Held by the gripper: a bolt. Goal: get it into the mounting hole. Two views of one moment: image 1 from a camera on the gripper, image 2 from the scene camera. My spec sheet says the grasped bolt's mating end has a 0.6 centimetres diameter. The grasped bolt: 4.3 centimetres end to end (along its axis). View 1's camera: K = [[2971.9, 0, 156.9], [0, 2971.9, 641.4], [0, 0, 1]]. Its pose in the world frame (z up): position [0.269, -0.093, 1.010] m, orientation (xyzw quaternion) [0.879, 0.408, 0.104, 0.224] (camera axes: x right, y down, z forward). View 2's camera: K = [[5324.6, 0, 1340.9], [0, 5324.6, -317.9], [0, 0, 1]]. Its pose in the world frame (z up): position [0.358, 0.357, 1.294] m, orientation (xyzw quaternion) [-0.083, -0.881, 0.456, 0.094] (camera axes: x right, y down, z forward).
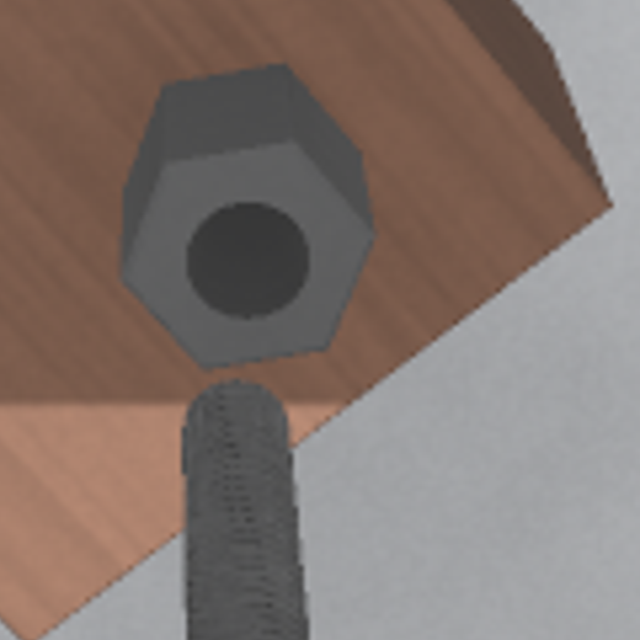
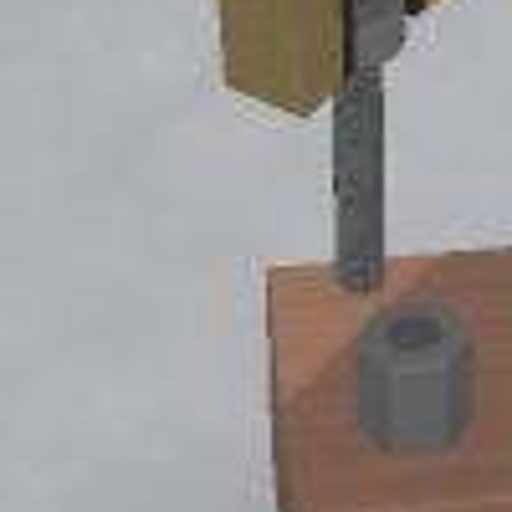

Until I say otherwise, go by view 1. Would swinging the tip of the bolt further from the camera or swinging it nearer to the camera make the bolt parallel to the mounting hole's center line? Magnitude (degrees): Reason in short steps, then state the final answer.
Tip at (235, 427)
20 mm back along its center line: (245, 598)
If it were straight, that would be at (245, 598)
The difference has a component of 0.0 px further from the camera
At about 18.3 px/mm, that's 0.0 / 18.3 = 0.0 mm
Its tail end leans asin(0.0 / 20) = 0° that way
Answer: 0°
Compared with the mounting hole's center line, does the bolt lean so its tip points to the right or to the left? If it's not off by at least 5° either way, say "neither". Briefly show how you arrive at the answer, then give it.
Tip at (235, 427)
20 mm back along its center line: (245, 598)
If it were straight, that would be at (245, 598)
The difference has a component of 0.0 px to the left
At about 20.69 px/mm, that's 0.0 / 20.69 = 0.0 mm
Its tail end leans asin(0.0 / 20) = 0° that way
Answer: neither
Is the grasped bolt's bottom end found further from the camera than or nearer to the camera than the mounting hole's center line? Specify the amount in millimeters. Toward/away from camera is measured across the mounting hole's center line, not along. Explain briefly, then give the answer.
View 1: tip at (235, 427), mounting hole at (247, 261)
View 2: tip at (361, 281), mounting hole at (413, 333)
Let g be the gap along the axis, d the offset away from view 1's camera, and s the offset to the right in view 1
s ≈ -1.2 mm
In view 1 it looks 8.9 mm out along the axis: 0.36 g + 0.93 d + 0.01 s = 8.9
In view 2 it looks 6.4 mm out along the axis: 0.74 g + 0.35 d - 0.57 s = 6.4
Solving: g = 3.9 mm, d = 8.1 mm
Answer: Further, 8.1 mm
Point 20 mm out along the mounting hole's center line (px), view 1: (258, 412)
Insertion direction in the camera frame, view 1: [0.00, -0.48, 0.88]
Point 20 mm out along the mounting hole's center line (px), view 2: (412, 206)
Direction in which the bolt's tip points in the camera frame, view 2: [-0.09, 0.82, 0.57]
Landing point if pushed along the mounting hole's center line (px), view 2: (361, 306)
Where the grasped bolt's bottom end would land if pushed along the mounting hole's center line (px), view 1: (234, 397)
